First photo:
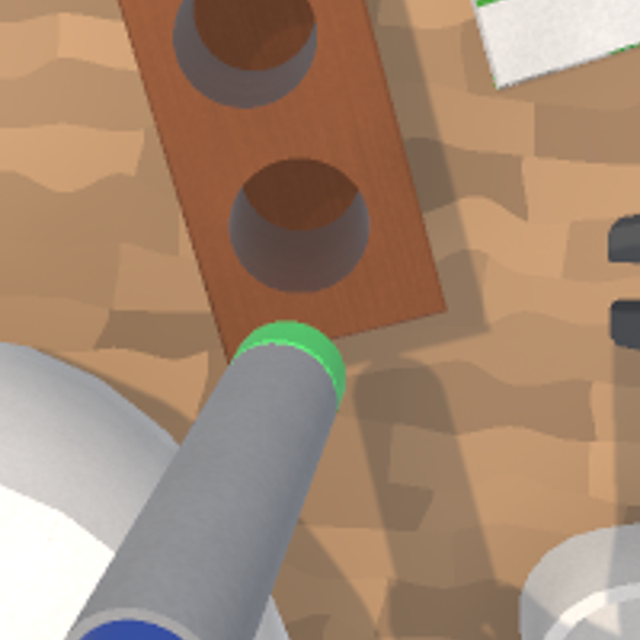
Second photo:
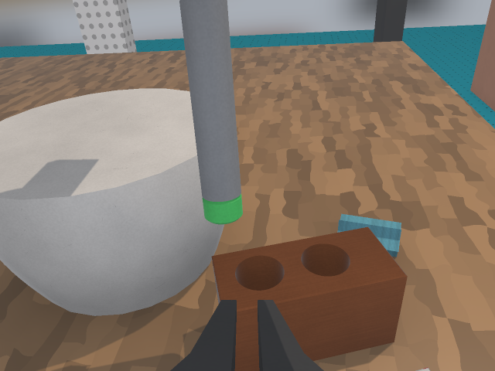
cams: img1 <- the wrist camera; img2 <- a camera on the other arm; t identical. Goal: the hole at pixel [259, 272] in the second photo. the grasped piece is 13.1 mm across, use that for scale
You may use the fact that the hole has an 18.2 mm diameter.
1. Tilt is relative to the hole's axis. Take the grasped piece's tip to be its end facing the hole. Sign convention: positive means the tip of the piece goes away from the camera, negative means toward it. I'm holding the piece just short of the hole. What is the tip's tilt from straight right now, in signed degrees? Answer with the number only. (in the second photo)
-9

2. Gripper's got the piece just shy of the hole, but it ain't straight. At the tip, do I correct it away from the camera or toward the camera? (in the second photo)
Away

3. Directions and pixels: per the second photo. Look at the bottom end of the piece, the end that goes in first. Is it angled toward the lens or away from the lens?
toward

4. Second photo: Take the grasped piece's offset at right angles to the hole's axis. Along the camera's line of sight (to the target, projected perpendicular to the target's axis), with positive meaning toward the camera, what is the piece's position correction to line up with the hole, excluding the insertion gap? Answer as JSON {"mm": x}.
{"mm": 2.2}

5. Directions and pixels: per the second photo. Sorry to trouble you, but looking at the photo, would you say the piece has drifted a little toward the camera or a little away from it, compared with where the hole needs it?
away

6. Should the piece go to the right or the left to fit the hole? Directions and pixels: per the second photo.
It should go to the right.
